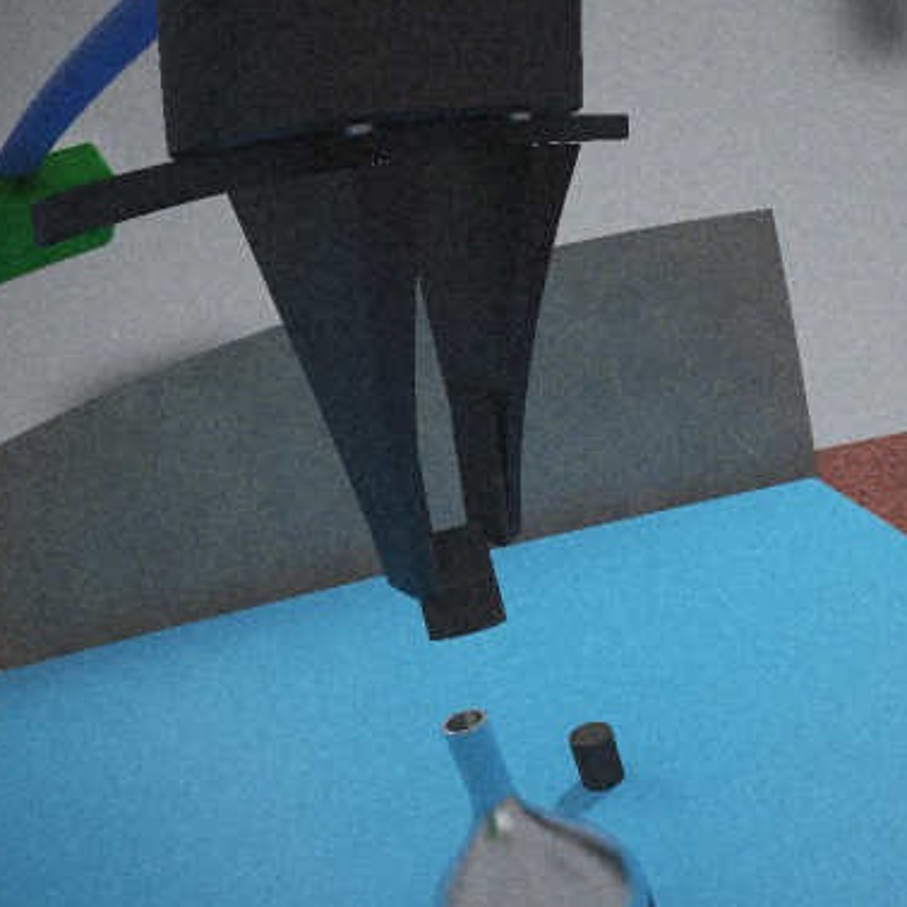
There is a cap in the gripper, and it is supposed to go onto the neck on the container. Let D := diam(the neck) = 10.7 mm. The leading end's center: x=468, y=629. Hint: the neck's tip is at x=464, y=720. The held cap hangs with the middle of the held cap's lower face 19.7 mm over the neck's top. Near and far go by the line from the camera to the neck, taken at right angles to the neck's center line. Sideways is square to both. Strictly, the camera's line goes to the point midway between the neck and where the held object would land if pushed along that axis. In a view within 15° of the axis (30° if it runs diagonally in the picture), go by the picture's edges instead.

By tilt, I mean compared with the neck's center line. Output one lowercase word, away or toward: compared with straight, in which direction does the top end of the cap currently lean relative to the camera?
away

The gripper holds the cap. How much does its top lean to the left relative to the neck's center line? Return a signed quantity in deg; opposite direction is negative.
-2.6

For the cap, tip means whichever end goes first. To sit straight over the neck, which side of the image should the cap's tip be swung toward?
Right

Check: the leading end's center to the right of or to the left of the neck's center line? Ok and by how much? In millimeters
right, 7.4 mm

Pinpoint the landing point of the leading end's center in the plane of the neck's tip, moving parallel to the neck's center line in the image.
x=494, y=708

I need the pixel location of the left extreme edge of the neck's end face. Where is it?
x=441, y=728
